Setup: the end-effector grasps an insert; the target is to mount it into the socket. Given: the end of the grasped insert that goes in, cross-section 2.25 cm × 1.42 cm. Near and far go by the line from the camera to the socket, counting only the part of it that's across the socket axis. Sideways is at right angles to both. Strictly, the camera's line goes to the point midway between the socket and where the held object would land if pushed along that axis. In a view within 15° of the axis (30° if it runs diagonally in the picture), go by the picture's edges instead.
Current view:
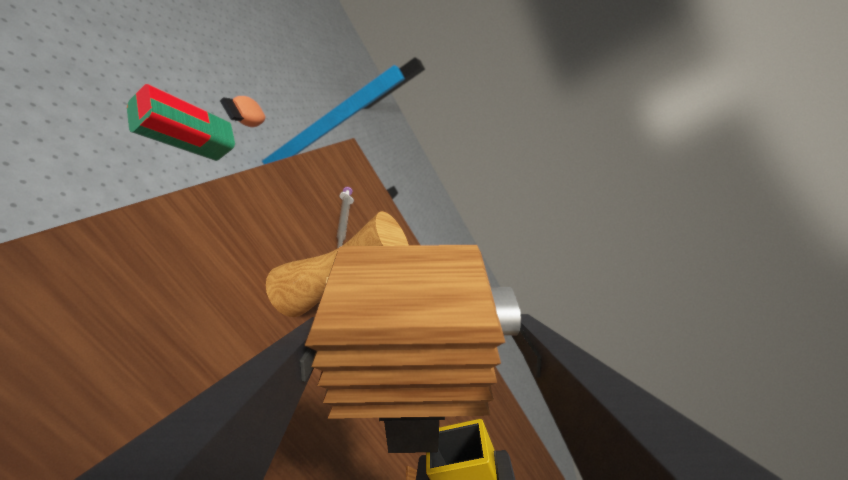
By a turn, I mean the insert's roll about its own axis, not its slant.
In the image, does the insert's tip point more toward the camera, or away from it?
Away
